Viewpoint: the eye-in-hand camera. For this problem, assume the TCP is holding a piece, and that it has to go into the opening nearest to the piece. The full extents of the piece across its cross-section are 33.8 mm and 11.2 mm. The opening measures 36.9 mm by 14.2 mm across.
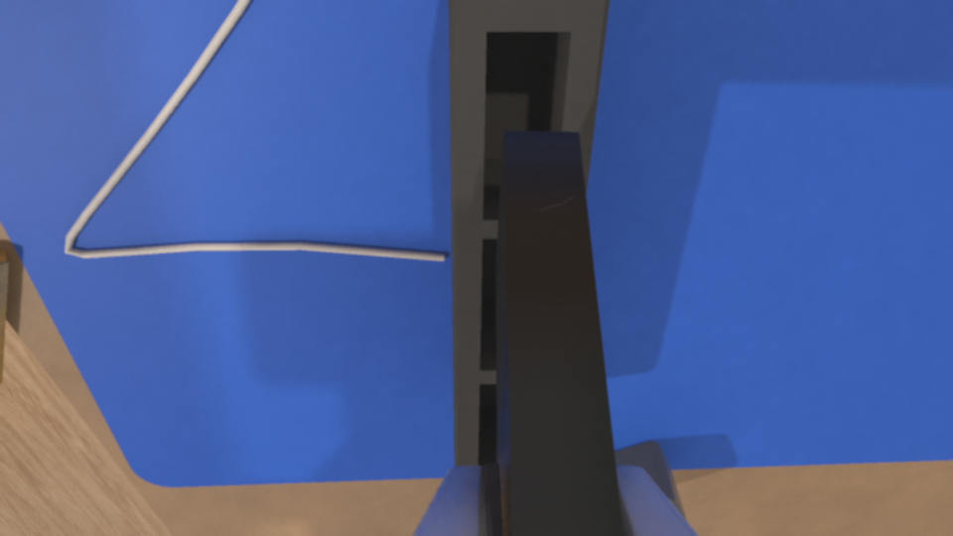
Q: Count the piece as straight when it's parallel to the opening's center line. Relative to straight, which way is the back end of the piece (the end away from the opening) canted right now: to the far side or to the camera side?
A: Far side
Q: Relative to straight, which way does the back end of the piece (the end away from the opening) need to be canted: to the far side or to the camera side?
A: Camera side
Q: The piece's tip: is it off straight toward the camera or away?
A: Toward, by 18.6°.
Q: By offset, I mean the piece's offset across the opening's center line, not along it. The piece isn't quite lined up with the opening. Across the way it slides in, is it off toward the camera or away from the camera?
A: away
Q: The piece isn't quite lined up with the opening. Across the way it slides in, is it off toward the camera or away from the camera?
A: away
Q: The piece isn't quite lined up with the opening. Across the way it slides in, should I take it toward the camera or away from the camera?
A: toward
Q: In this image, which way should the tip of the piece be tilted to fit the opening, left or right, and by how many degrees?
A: Left, 4.9 degrees
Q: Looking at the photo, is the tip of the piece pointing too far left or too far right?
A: It's pointing too far right.
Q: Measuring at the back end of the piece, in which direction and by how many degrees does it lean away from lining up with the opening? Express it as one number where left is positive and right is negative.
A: +4.9°
